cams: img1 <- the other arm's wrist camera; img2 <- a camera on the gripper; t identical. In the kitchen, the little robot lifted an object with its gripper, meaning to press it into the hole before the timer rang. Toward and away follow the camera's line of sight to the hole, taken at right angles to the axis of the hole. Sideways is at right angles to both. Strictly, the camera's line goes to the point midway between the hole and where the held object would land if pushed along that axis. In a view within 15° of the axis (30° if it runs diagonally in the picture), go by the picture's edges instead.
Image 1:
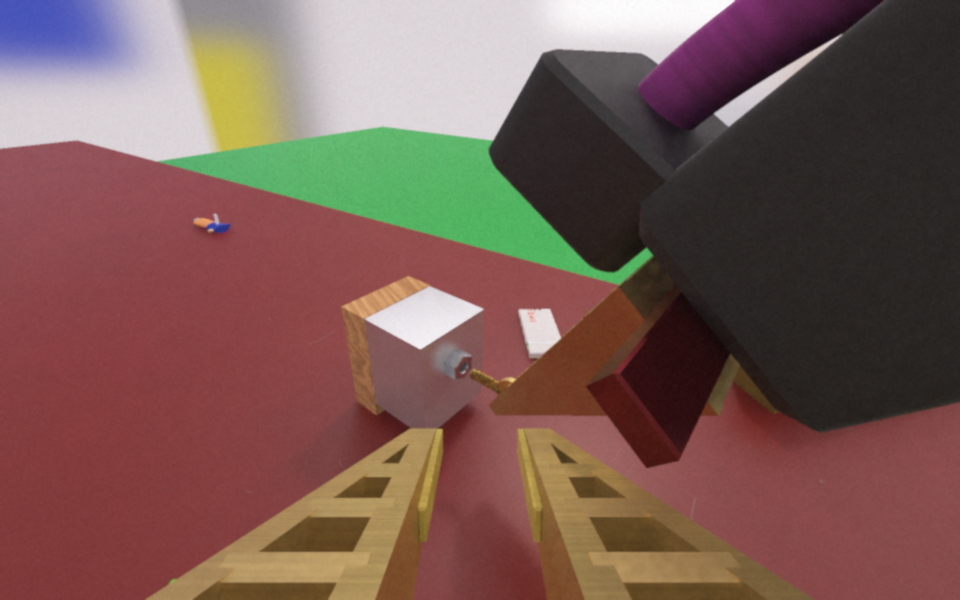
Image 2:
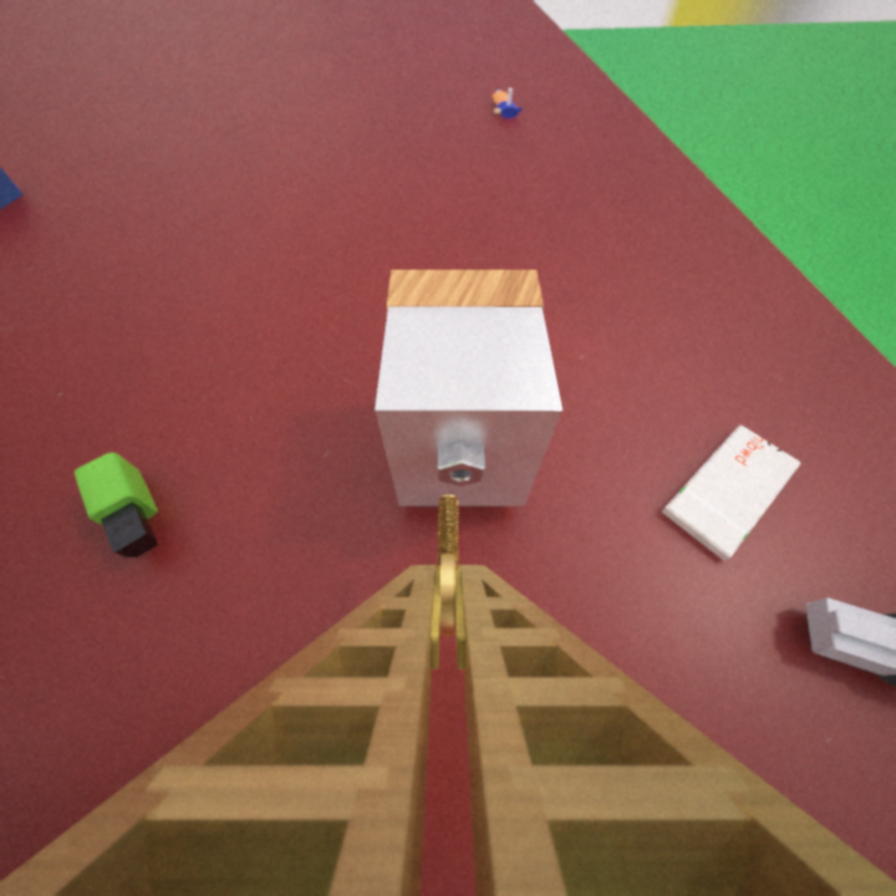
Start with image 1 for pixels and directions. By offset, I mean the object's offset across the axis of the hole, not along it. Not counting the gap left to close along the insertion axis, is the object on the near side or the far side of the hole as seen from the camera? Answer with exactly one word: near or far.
near
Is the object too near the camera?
Yes
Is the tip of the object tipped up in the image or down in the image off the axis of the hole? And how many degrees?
up, 0.4 deg
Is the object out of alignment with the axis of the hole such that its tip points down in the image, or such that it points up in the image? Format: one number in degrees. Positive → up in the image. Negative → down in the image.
0.4
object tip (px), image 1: [473, 373]
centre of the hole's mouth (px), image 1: [464, 367]
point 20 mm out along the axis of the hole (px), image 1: [506, 390]
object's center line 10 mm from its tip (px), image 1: [494, 385]
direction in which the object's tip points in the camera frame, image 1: [-0.78, -0.33, 0.54]
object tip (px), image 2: [448, 498]
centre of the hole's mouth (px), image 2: [461, 475]
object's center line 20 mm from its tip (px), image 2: [447, 604]
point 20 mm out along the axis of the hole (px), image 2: [462, 569]
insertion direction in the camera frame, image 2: [0.00, -0.84, 0.54]
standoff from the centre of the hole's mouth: 7 mm
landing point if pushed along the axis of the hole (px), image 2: [448, 470]
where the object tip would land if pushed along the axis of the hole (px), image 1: [459, 366]
